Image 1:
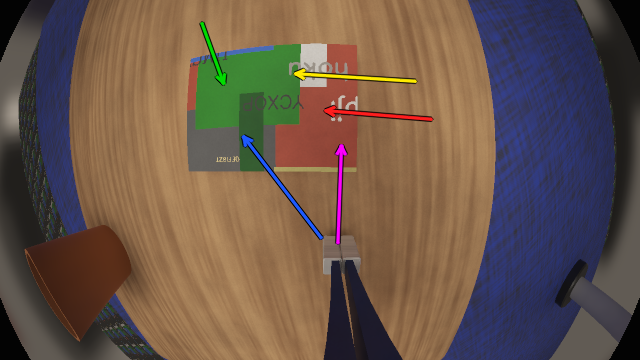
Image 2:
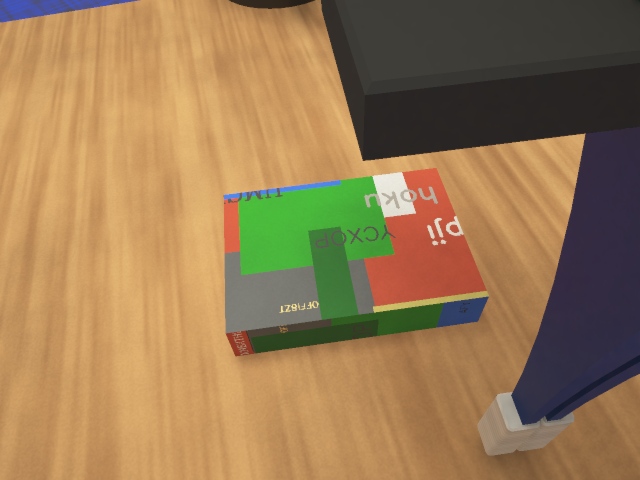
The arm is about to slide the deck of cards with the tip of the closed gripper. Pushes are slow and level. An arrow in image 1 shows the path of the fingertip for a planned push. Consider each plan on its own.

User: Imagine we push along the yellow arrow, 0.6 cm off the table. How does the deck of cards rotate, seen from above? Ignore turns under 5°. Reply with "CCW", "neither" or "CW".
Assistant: CCW

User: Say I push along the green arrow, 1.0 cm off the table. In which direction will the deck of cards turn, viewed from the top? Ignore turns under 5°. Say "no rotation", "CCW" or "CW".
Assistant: CCW

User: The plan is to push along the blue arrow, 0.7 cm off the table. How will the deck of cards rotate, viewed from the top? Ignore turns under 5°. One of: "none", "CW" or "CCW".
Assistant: CW
